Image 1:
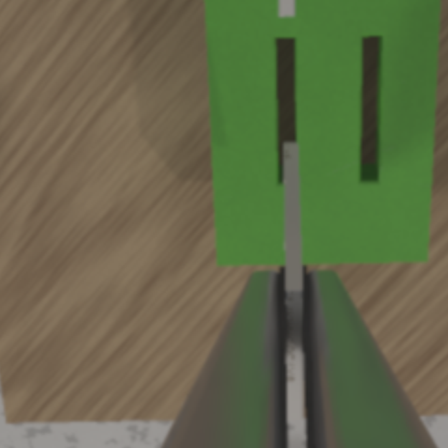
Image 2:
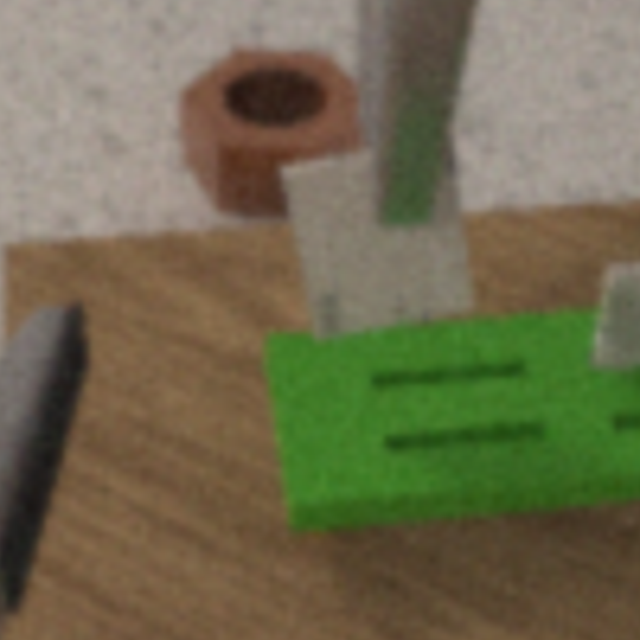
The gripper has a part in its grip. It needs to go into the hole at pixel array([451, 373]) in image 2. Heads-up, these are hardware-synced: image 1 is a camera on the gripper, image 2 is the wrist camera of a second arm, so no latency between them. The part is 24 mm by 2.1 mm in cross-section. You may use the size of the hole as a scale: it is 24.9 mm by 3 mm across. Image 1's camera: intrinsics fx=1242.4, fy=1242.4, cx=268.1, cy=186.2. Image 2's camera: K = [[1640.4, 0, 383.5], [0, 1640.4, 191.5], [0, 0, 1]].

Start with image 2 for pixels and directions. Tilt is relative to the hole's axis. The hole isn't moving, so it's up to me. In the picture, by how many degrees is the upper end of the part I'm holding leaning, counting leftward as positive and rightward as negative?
9°
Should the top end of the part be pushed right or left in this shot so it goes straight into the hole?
Right.
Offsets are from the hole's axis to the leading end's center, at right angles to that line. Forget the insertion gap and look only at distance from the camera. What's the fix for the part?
Move it away from the camera.
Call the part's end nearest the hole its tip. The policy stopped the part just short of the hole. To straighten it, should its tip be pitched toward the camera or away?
Its tip should be pitched toward the camera.
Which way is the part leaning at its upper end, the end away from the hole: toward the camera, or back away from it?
Toward the camera
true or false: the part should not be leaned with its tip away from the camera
true
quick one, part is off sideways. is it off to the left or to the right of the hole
to the left
